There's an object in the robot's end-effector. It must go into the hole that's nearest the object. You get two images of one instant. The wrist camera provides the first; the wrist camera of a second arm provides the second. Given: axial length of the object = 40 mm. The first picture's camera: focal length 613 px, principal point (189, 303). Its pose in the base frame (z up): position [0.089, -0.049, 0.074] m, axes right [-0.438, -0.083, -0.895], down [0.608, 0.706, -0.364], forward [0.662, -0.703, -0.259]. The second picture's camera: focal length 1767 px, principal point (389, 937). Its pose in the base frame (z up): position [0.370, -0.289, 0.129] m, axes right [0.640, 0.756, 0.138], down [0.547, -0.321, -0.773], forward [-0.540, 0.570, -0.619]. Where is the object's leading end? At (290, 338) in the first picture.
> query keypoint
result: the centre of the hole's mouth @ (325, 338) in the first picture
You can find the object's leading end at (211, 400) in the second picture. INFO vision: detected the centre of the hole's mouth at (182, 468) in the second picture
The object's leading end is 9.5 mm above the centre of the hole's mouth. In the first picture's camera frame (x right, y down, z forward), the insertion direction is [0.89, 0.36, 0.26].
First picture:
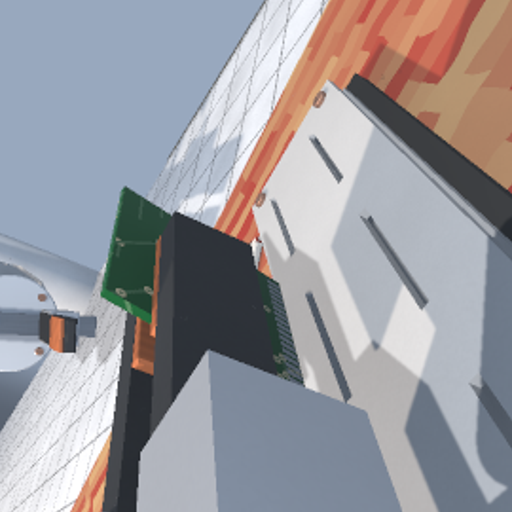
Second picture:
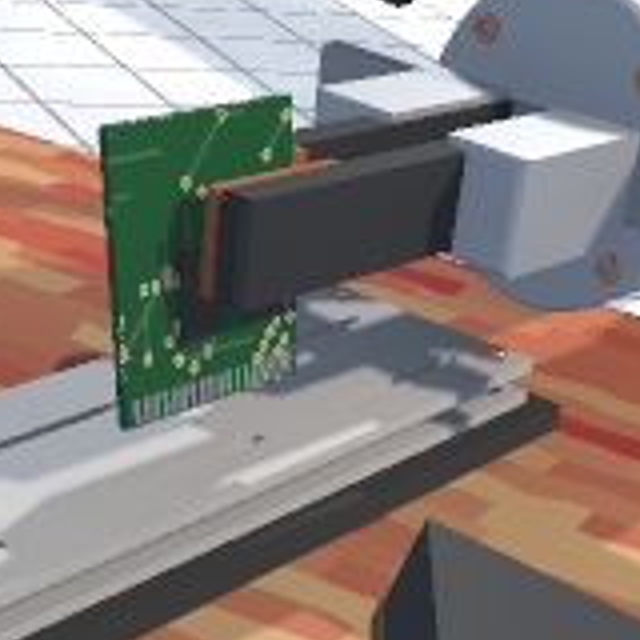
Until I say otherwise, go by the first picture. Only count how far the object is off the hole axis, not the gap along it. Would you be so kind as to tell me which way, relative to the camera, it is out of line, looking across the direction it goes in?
Toward the camera

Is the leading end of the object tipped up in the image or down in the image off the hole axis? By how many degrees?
8° down

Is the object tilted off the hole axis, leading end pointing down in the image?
yes

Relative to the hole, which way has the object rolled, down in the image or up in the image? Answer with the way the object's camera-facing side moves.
down

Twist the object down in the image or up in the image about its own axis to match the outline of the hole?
up

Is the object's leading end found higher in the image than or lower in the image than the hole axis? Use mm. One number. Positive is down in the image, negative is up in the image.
+2.8

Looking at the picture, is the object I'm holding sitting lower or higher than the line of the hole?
lower

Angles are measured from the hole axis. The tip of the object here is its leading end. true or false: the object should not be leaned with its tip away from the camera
true
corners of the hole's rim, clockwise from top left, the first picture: (309, 286), (352, 395), (345, 403), (304, 293)
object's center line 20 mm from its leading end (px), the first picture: (208, 289)
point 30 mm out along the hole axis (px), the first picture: (196, 284)
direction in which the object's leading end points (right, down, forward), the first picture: [0.82, 0.48, 0.33]
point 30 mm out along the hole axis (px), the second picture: (196, 270)
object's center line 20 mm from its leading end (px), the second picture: (206, 262)
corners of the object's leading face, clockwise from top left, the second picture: (119, 429), (288, 371), (296, 373), (127, 431)
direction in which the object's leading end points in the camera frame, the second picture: [-0.01, 0.83, 0.55]
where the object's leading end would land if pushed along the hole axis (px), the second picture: (207, 459)
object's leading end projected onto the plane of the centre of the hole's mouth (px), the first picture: (330, 355)

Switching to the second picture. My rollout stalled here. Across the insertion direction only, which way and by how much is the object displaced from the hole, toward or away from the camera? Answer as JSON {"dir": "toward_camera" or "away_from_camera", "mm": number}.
{"dir": "away_from_camera", "mm": 4.3}

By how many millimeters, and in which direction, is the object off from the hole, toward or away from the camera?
4.3 mm away from the camera

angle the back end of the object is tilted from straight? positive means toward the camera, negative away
-6°

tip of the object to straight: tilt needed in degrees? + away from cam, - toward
+6°
